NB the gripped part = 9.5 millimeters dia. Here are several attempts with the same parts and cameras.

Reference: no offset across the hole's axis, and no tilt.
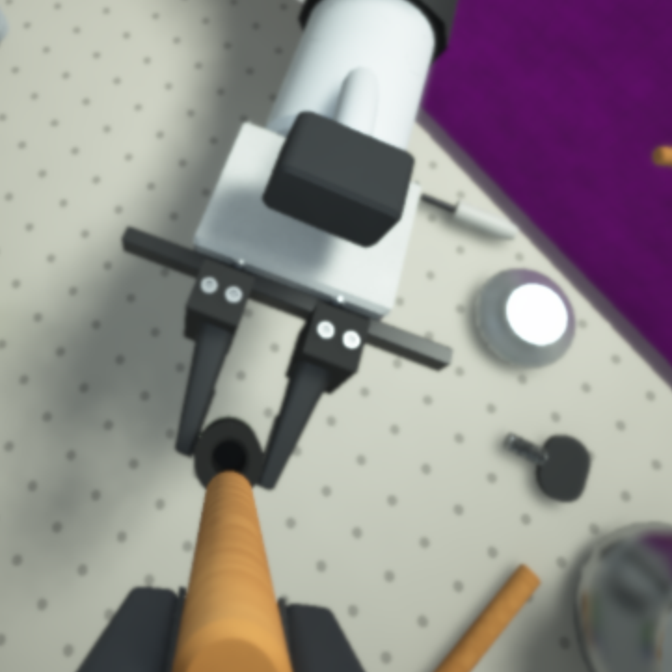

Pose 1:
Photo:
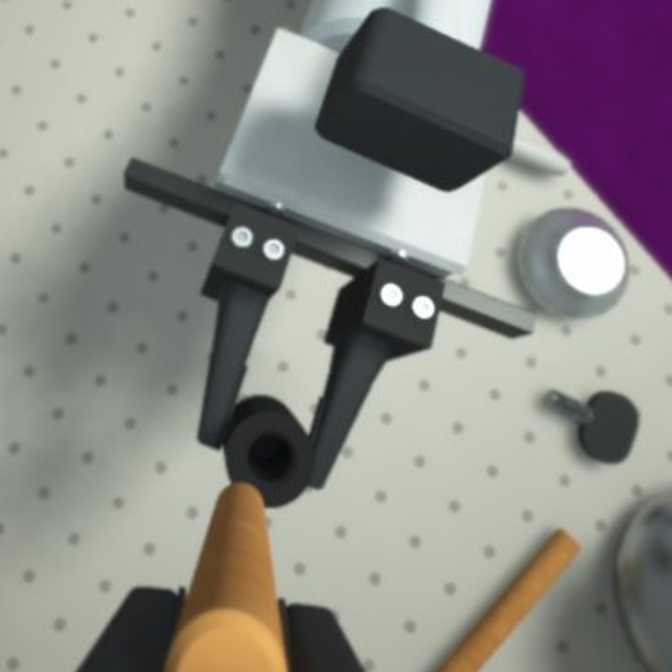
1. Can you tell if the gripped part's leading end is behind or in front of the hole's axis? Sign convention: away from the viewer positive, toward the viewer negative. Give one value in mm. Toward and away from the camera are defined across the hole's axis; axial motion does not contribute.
2.6

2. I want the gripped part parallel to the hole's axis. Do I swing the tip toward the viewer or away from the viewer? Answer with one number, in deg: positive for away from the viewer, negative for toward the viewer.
-9.7

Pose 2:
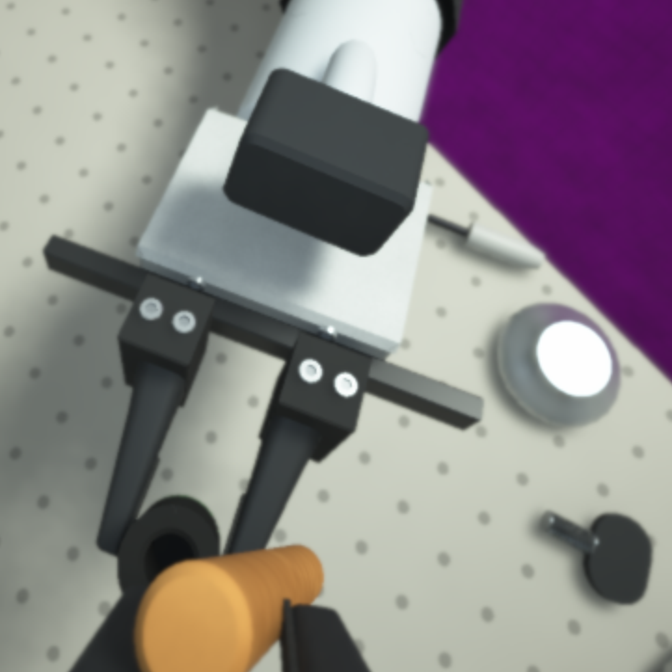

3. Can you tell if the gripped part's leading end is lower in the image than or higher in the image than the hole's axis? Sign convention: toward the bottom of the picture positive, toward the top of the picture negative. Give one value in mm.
1.1

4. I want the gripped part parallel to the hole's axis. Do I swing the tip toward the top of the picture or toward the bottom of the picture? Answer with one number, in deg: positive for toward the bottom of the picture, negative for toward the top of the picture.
-6.7

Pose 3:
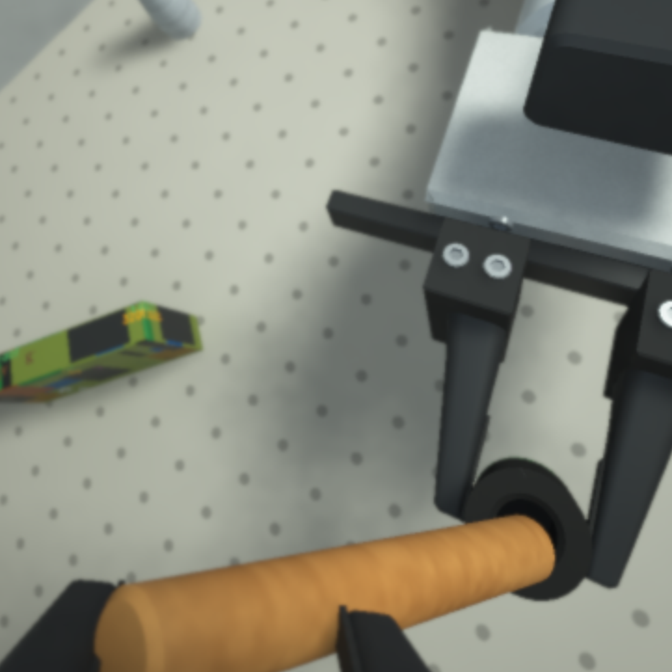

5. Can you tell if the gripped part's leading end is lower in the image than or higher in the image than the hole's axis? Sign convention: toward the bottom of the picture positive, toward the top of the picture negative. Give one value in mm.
1.6

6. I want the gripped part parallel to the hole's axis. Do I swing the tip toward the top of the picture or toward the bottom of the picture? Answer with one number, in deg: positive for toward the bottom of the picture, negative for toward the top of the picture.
-2.1

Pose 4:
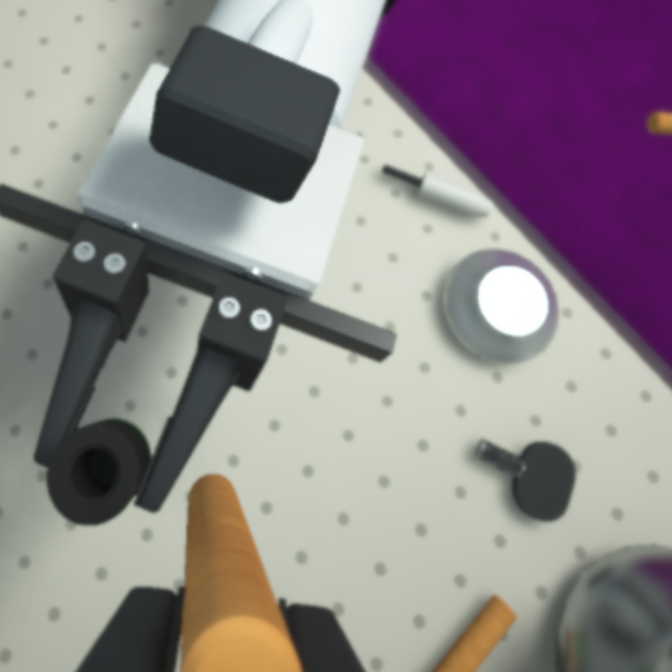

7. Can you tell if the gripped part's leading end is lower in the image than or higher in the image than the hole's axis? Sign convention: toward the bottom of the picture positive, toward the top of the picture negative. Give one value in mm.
2.9

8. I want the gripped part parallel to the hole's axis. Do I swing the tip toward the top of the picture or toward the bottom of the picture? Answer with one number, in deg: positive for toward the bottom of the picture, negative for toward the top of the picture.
0.3

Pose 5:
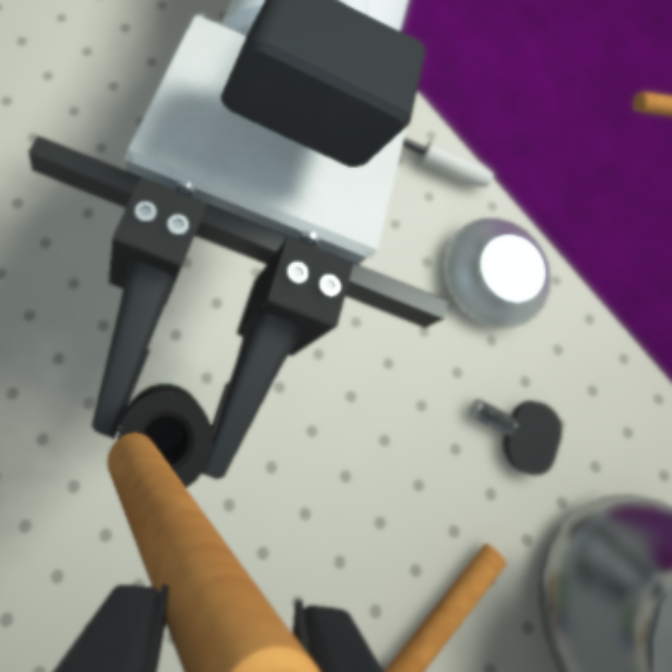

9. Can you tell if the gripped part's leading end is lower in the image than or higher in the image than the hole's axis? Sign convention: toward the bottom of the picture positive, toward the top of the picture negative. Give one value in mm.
1.7

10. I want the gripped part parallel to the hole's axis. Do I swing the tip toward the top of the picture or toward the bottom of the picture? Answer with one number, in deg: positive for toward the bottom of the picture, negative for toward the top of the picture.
4.1

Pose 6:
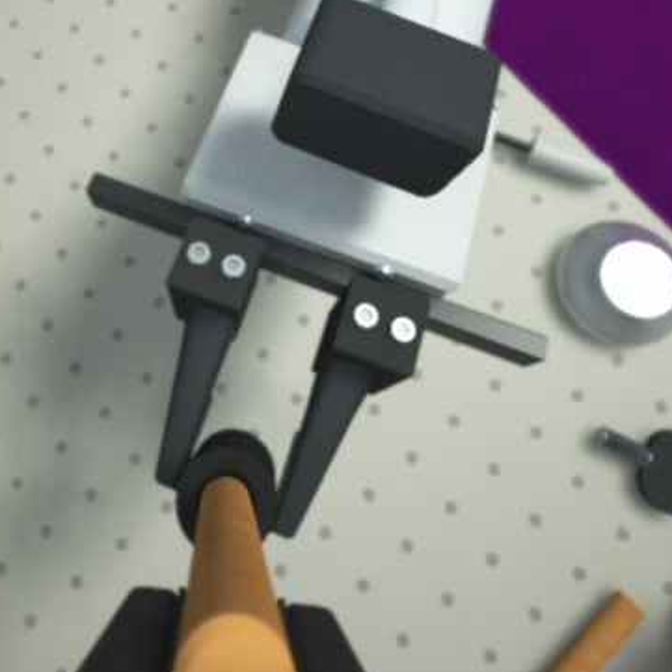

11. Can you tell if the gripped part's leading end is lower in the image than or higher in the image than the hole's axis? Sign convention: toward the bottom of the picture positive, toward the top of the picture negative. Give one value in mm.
-0.1

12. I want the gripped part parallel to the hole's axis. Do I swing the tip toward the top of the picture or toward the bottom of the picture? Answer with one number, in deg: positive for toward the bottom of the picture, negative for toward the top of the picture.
-5.1

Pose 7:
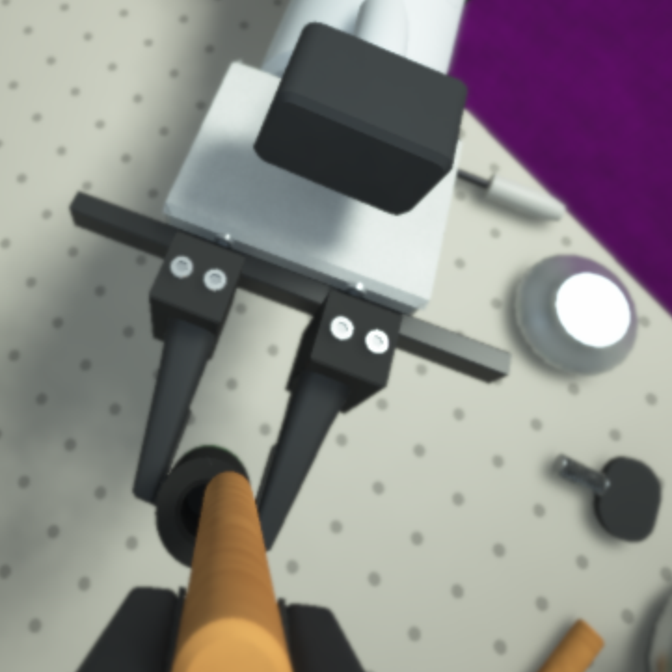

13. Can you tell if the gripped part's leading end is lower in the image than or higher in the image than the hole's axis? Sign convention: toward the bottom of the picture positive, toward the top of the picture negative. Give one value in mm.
-3.0

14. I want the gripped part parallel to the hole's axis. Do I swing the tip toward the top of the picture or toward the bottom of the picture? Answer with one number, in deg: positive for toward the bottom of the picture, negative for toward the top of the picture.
0.0
